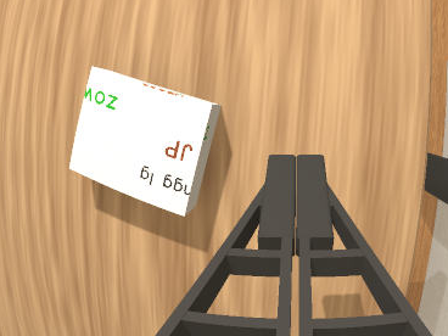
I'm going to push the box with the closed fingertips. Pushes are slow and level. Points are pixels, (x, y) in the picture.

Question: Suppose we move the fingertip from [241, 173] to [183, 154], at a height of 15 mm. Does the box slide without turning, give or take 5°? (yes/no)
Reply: yes
